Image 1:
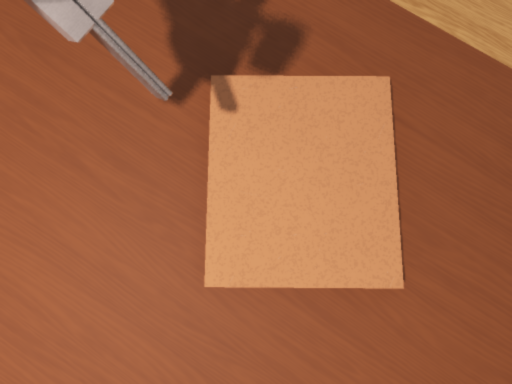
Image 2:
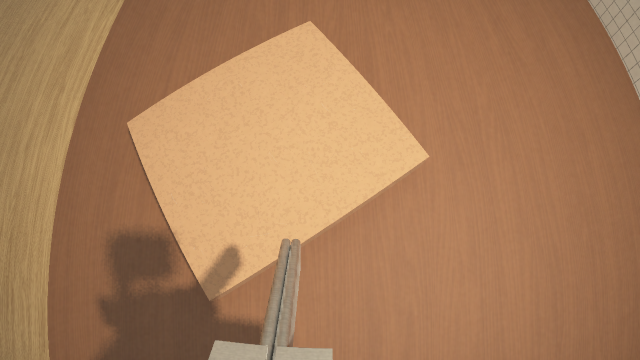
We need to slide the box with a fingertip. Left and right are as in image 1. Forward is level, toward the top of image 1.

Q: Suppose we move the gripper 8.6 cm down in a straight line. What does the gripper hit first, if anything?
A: Nothing
